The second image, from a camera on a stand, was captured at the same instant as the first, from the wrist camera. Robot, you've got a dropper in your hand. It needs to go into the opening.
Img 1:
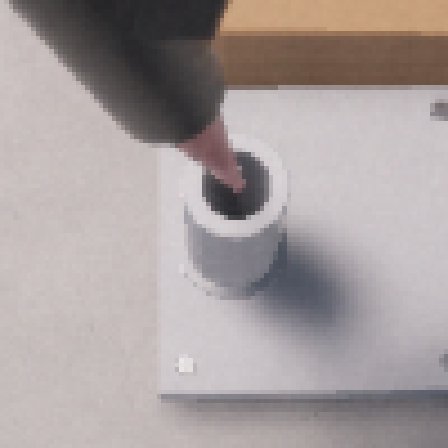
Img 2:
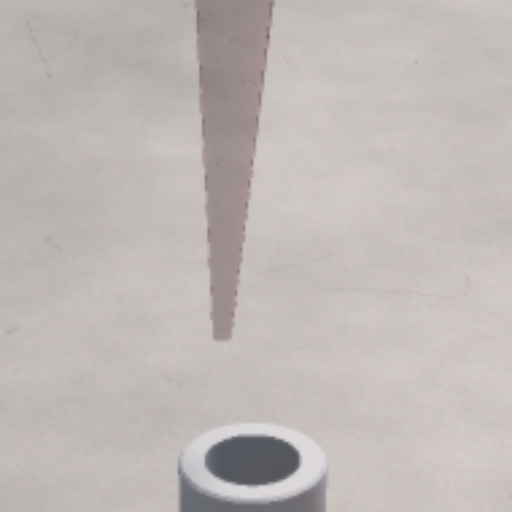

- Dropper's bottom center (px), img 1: [237, 184]
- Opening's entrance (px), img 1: [236, 184]
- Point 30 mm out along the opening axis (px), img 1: [239, 139]
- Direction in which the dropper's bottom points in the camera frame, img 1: [0.20, 0.31, 0.93]
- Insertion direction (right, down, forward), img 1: [0.02, 0.31, 0.95]
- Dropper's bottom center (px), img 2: [222, 338]
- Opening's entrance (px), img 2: [252, 459]
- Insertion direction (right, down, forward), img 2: [-0.07, 0.83, 0.55]
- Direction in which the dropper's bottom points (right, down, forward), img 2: [-0.10, 0.91, 0.40]
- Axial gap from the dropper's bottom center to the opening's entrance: 16.3 mm
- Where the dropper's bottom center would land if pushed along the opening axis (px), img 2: [224, 455]
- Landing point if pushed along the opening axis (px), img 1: [235, 206]
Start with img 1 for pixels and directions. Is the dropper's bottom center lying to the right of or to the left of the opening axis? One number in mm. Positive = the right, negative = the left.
-0.1
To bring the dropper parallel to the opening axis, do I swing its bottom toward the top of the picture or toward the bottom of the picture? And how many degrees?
0°
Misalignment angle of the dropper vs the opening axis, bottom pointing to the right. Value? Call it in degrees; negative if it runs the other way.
10
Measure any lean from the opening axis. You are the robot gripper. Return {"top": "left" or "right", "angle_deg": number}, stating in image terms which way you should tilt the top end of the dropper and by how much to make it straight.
{"top": "right", "angle_deg": 10}
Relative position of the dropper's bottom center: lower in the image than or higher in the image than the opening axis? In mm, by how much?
Lower, 3.5 mm
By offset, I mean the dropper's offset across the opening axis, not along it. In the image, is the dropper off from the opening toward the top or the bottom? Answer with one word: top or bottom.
bottom
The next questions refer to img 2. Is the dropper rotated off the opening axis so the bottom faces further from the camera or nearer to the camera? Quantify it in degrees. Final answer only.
Nearer, 10°
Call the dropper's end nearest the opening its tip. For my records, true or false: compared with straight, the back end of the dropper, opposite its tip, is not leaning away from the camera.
False
